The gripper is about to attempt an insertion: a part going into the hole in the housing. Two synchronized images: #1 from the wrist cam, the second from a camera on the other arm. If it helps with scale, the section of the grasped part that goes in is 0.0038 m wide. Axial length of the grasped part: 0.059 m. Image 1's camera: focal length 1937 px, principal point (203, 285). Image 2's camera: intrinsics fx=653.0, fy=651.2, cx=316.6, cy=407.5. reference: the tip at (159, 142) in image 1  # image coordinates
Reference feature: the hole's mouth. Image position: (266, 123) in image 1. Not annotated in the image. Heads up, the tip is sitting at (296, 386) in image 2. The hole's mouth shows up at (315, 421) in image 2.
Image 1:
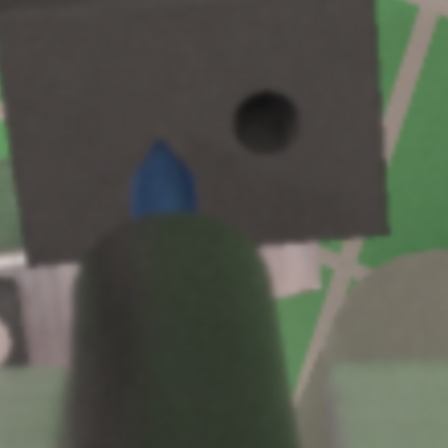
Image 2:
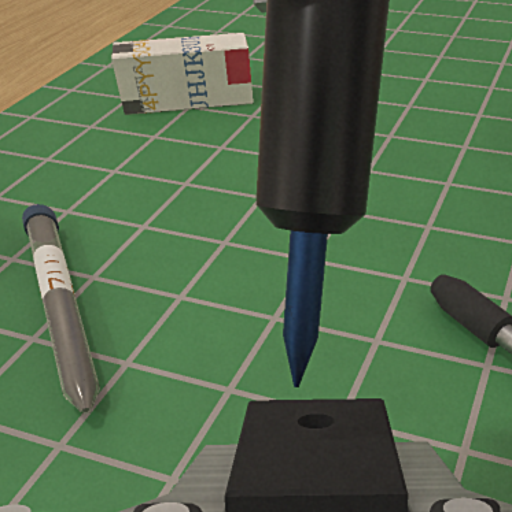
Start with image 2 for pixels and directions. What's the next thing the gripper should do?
Swing the part's back end 6° to the left and 2° nearer to the camera, pivoting on its tip. Move the part 2 mm to the right and 7 mm further from the camera. Then guide it straight in.
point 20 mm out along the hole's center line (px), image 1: (278, 246)
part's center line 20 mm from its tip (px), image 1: (173, 311)
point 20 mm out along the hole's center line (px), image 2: (312, 258)
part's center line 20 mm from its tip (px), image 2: (312, 197)
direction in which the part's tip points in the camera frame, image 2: [-0.09, 0.93, 0.34]
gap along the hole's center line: 7 mm
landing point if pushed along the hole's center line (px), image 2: (298, 445)
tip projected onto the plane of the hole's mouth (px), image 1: (161, 103)
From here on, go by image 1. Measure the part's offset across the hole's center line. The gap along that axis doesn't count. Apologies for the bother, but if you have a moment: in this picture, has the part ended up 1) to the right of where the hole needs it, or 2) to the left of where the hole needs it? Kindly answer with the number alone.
2
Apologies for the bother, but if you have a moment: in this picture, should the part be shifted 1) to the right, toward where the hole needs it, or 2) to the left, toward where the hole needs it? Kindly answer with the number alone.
1
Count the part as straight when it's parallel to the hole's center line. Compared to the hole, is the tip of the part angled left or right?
Left.
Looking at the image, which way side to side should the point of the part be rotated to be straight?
Right
